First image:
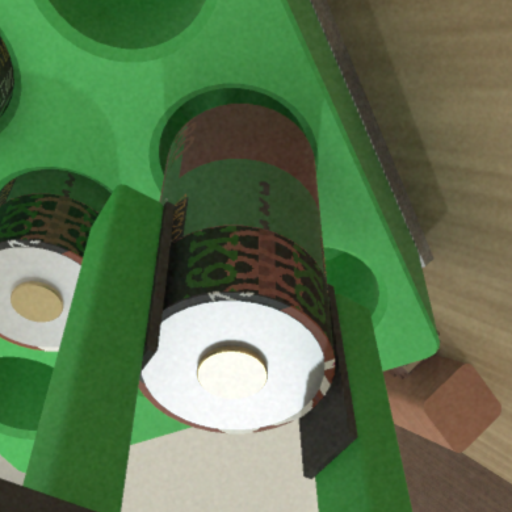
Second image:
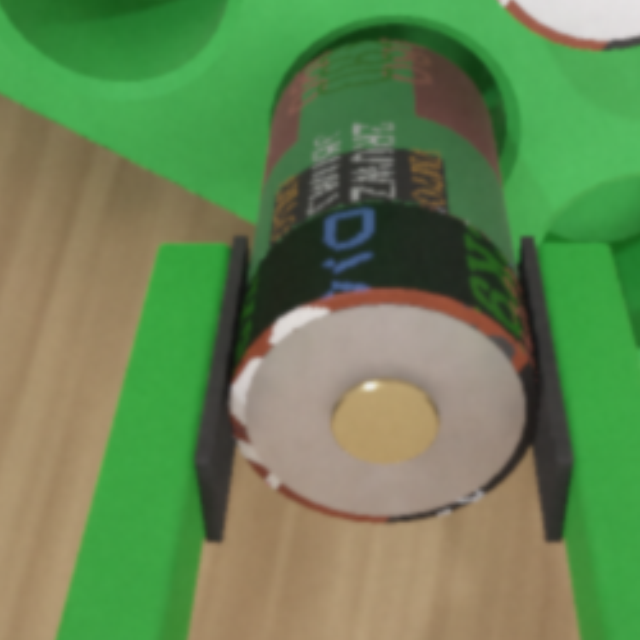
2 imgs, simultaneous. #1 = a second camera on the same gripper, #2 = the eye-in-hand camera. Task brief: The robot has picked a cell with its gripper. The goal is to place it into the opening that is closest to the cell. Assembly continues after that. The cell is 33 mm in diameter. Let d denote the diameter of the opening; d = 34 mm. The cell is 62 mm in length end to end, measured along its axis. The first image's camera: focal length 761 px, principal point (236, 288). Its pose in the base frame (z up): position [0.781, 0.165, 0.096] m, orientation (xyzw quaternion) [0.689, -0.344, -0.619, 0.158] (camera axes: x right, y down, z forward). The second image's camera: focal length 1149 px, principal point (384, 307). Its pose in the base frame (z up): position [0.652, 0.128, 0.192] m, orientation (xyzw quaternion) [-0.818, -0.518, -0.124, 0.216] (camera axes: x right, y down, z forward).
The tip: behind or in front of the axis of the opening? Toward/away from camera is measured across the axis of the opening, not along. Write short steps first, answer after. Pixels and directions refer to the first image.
The first image: tip at (241, 170), opening at (233, 162)
The second image: tip at (381, 143), opening at (395, 136)
Let g be the gap along the axis, d the offset away from the first image's camera, and s the offset to the right in the first image
s ≈ 1.8 mm
In the first image it looks 1.8 mm out along the axis: 0.53 g + 0.85 d - 0.01 s = 1.8
In the second image it looks 1.0 mm out along the axis: 0.45 g - 0.79 d + 0.42 s = 1.0
Solving: g = 2.1 mm, d = 0.9 mm
Final answer: behind
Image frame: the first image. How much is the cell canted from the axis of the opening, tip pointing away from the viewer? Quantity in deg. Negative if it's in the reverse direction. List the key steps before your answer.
Tip at (241, 170)
50 mm back along its center line: (234, 323)
If it were straight, that would be at (233, 327)
The difference has a component of 4.0 px toward the viewer
At about 4.15 px/mm, that's 4.0 / 4.15 = 1.0 mm
Its tail end leans asin(1.0 / 50) = 1° that way, so its tip points away from the viewer
Final answer: 1
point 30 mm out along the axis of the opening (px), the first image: (228, 244)
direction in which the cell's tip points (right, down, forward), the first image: [0.03, -0.65, 0.76]
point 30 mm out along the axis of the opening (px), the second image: (396, 242)
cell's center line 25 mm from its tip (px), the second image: (382, 234)
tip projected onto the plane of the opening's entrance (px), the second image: (381, 137)
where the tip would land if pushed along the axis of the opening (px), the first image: (241, 165)
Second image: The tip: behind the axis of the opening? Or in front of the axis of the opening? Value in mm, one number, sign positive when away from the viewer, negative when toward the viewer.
0.1
